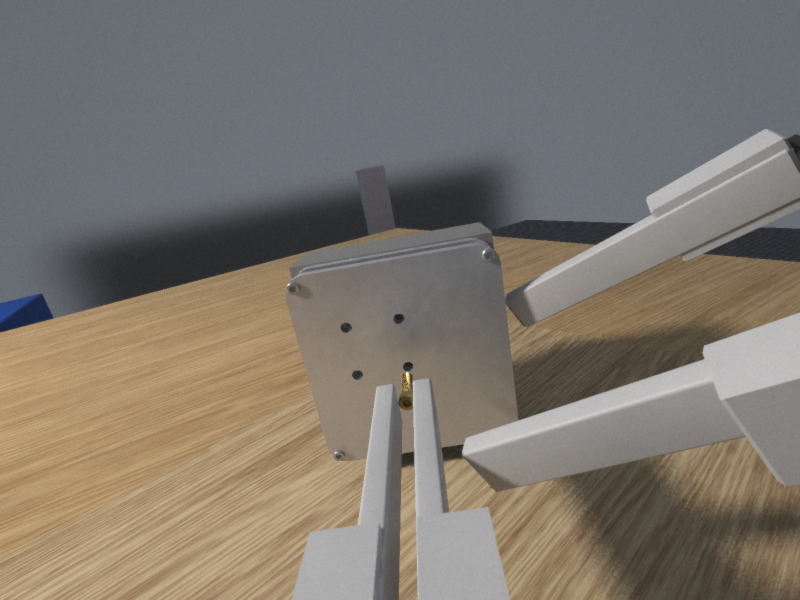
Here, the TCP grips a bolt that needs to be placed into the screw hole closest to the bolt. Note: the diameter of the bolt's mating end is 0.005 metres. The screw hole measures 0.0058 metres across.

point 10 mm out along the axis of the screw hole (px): [408, 376]

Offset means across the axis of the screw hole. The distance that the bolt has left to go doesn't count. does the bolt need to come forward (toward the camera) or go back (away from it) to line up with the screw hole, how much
back, 2.9 mm
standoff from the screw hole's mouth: 15.5 mm
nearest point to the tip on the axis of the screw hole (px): [408, 381]
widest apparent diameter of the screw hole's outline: 11 px
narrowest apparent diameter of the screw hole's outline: 10 px
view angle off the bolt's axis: 28.4 degrees

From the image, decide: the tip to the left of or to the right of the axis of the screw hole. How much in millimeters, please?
left, 0.5 mm
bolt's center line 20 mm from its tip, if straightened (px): [407, 398]
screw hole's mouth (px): [408, 366]
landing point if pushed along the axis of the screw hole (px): [407, 362]
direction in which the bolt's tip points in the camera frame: [0.00, -0.31, 0.95]
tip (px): [407, 376]
